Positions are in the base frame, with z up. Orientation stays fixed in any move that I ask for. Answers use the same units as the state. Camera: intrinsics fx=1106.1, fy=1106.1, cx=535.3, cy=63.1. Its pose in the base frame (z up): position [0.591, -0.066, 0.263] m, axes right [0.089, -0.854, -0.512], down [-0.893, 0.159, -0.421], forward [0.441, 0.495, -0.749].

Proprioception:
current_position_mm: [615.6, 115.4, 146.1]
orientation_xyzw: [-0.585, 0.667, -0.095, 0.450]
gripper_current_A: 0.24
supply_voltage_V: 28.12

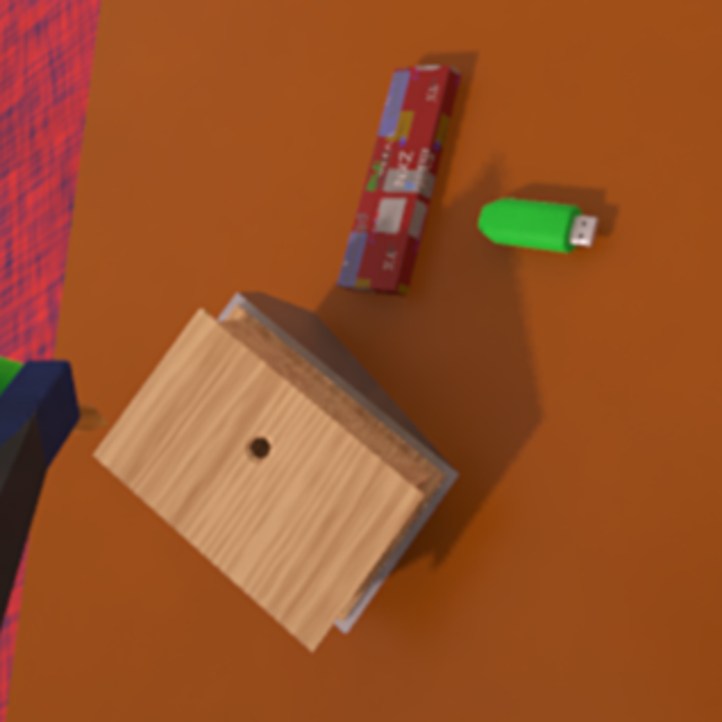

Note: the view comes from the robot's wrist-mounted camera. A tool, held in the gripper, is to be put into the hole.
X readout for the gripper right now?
615.6
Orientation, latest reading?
[-0.585, 0.667, -0.095, 0.450]
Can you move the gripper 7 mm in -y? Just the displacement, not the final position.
[0.0, -7.0, 0.0]
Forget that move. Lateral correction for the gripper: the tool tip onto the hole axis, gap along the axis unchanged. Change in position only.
[-14.7, -3.8, -6.5]
